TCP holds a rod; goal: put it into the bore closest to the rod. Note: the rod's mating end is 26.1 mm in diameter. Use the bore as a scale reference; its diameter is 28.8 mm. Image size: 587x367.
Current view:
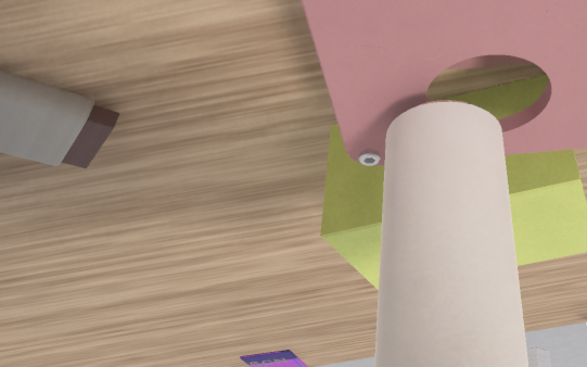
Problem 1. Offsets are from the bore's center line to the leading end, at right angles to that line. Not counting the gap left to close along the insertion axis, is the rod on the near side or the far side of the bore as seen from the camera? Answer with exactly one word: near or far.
far
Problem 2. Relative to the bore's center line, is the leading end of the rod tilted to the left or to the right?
right
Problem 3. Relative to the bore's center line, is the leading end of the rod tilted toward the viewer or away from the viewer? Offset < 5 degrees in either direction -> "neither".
neither
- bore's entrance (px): (488, 97)
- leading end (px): (444, 130)
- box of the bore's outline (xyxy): [425, 54, 551, 134]
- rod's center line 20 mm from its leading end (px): (447, 210)
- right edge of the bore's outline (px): (551, 91)
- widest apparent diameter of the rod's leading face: 97 px
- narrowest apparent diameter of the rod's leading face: 56 px
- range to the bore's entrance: 13.3 cm
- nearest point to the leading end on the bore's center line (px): (490, 110)
